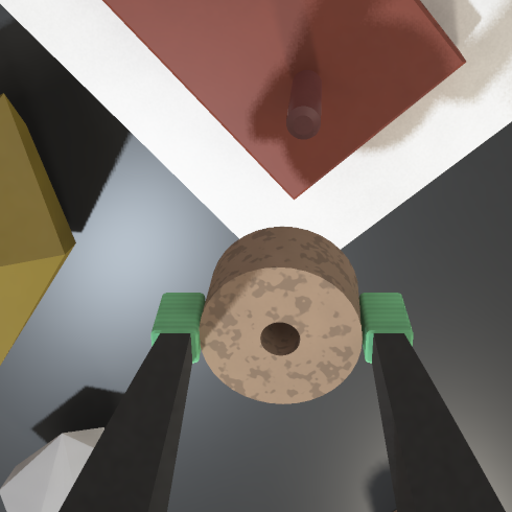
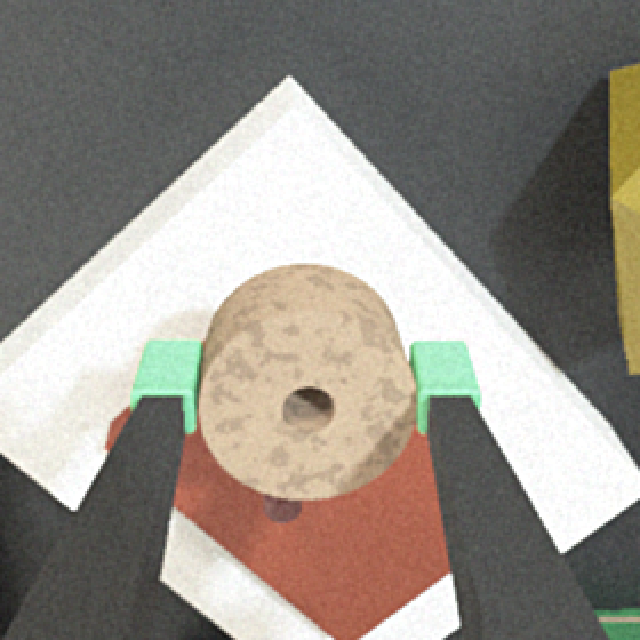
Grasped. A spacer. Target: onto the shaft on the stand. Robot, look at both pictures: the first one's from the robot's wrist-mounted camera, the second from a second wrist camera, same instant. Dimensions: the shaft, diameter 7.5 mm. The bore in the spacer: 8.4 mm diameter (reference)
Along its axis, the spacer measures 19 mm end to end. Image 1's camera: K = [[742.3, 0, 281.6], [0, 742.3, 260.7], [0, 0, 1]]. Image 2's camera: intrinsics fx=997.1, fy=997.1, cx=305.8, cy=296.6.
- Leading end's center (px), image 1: (284,292)
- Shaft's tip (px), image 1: (303,125)
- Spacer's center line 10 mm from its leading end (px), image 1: (282,315)
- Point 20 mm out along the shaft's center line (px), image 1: (300,159)
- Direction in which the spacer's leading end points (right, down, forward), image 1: [0.05, -0.47, 0.88]
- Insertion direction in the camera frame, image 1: [0.06, -0.48, 0.87]
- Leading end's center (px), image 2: (303,352)
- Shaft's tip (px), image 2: (283,512)
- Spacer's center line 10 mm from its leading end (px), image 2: (305,380)
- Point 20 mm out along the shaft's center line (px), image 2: (286,580)
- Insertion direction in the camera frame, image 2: [-0.06, -0.40, 0.91]
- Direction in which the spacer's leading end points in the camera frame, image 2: [-0.05, -0.42, 0.91]
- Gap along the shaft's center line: 6.5 mm
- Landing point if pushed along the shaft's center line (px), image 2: (301,336)
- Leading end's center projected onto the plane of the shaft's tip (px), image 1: (285,278)

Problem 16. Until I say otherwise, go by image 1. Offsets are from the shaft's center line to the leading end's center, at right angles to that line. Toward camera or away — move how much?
38.2 mm toward the camera.

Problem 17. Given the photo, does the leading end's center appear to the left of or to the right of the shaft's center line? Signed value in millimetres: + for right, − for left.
-0.5

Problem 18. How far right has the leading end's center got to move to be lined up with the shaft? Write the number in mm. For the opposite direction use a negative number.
0.5
